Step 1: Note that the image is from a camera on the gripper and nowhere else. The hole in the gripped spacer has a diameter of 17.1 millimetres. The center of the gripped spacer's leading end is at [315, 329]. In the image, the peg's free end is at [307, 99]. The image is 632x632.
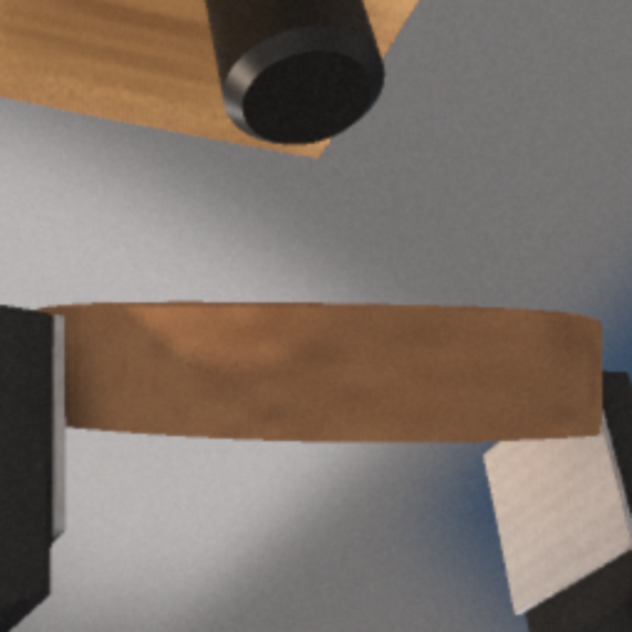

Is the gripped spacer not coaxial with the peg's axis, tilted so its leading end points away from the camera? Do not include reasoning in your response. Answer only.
no
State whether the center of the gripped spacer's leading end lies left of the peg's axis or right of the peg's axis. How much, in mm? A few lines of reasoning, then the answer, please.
Leading end at [315, 329], peg at [307, 99]
Gap along the axis ≈ 26.5 mm
Pushed straight on, it lands at [269, 110]
Its miss has a component of 39.4 px left
Scale that way ≈ 10.07 px/mm
Offset = 39.4 / 10.07 = 3.9 mm
So: 3.9 mm left
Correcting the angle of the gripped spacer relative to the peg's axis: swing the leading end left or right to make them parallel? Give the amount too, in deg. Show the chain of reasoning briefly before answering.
Leading end at [315, 329]
10 mm back along its center line: [308, 446]
If it were straight, that would be at [334, 430]
The difference has a component of 29.9 px left
At about 12.32 px/mm, that's 29.9 / 12.32 = 2.4 mm
Its tail end leans asin(2.4 / 10) = 14° that way, so its leading end points right
So: 14 degrees left
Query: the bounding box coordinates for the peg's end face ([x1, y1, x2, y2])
[242, 51, 372, 145]
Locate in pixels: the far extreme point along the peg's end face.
[316, 142]
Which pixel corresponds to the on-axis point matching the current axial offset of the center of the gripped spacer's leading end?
[360, 318]
